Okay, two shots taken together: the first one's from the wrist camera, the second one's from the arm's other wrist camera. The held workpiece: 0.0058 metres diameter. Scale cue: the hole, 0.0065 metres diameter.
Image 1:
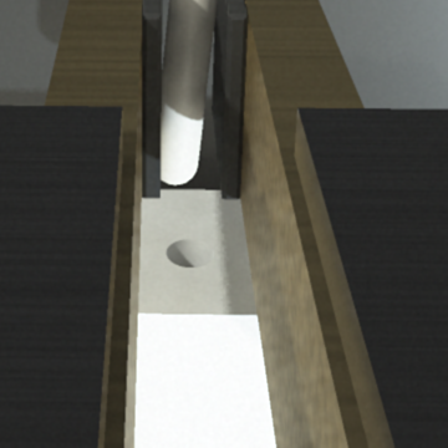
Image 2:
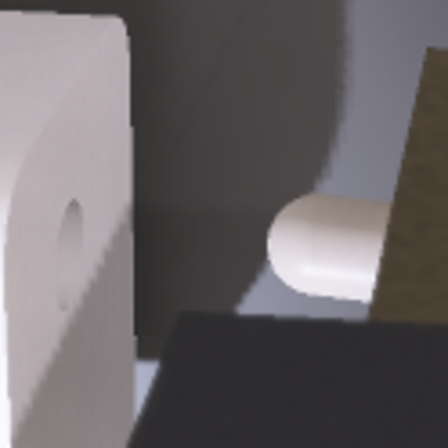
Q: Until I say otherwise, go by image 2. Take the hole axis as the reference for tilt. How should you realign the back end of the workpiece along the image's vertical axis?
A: Tilt it up
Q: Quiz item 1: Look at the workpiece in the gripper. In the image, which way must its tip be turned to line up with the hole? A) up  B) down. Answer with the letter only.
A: B
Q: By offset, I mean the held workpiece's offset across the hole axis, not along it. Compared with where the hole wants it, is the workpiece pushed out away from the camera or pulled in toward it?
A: Pulled in
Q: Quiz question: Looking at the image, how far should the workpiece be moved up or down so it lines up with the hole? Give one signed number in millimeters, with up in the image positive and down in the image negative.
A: -1.6 mm
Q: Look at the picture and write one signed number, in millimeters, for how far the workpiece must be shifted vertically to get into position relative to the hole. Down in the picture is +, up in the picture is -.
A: +1.6 mm
